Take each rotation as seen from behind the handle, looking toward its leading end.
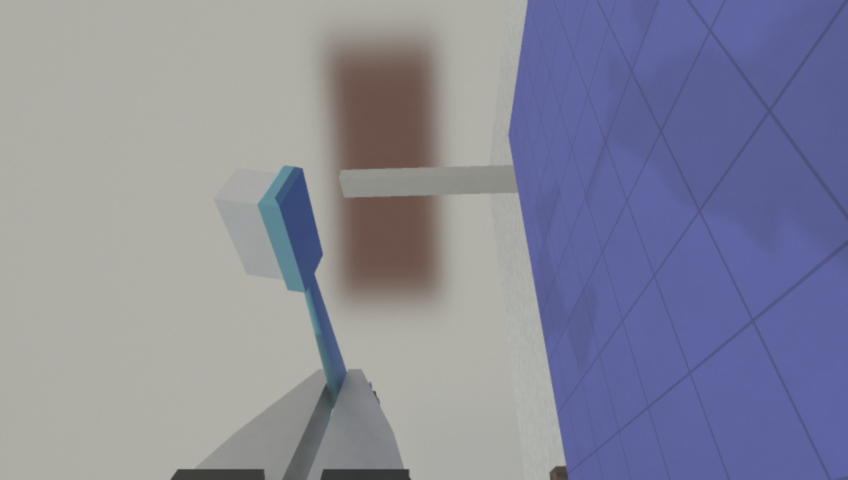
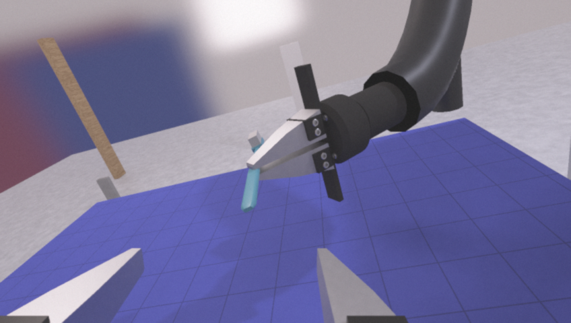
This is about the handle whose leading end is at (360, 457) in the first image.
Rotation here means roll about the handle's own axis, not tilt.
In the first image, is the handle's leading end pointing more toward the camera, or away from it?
Away
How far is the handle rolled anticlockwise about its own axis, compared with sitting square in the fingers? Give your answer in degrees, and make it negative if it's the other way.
-10
